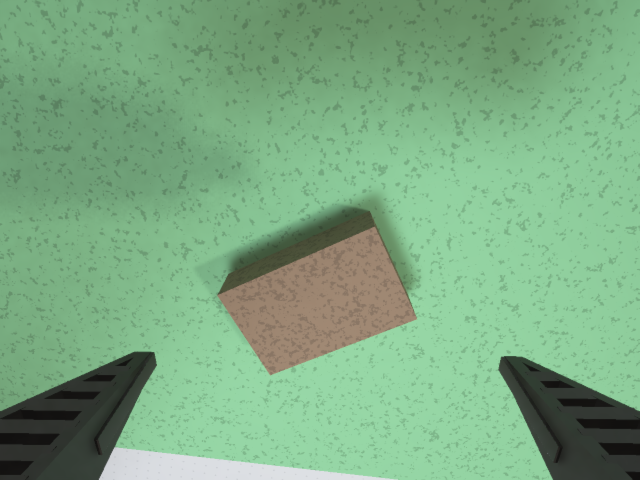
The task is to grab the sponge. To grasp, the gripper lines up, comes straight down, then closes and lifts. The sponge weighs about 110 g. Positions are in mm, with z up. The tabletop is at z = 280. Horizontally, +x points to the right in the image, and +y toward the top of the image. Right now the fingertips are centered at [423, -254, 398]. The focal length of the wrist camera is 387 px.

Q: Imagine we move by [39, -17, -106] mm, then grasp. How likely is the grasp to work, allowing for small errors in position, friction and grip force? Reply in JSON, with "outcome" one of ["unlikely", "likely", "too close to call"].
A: {"outcome": "unlikely"}

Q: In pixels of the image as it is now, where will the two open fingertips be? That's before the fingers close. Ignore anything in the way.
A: [311, 255] and [485, 257]

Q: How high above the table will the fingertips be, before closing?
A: 11 mm

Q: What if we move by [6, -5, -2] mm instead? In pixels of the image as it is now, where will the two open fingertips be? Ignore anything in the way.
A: [183, 370] and [515, 374]

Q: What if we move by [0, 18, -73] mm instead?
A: [218, 214] and [436, 216]

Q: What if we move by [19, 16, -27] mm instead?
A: [240, 265] and [532, 267]

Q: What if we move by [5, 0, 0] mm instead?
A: [174, 358] and [517, 363]

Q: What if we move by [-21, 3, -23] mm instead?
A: [122, 304] and [407, 307]

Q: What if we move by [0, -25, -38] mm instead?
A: [206, 346] and [447, 348]

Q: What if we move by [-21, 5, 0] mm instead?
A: [78, 342] and [424, 346]
